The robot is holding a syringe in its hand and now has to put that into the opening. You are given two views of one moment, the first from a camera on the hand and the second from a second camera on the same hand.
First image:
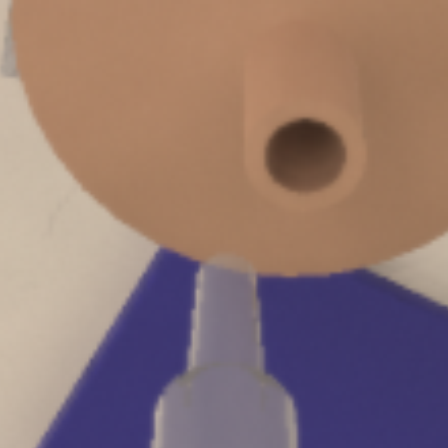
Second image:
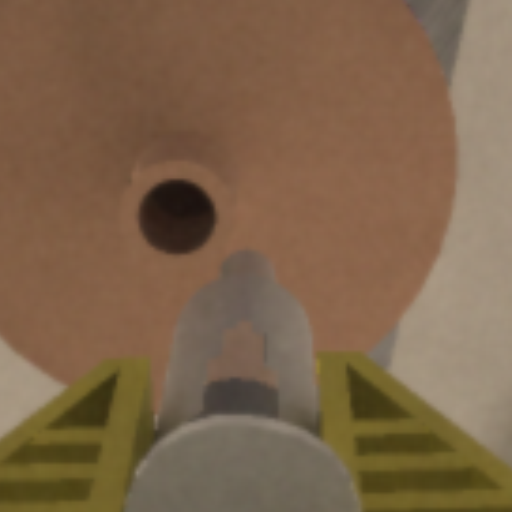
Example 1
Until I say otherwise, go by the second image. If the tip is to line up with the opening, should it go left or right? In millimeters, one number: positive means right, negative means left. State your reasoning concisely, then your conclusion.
Tip at [247, 276], opening at [176, 217]
Gap along the axis ≈ 22.9 mm
Pushed straight in, it lands at [250, 220]
Its miss has a component of 73.5 px right
Scale that way ≈ 10.76 px/mm
Offset = 73.5 / 10.76 = 6.8 mm
=> -6.8
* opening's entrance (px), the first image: [305, 156]
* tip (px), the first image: [226, 279]
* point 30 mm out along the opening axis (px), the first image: [316, 329]
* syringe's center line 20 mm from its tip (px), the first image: [225, 419]
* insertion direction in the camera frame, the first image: [-0.01, -0.53, 0.85]
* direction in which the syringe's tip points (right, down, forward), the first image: [-0.01, -0.53, 0.85]
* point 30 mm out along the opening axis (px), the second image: [158, 293]
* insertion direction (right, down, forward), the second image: [0.00, -0.19, 0.98]
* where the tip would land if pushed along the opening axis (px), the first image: [227, 153]
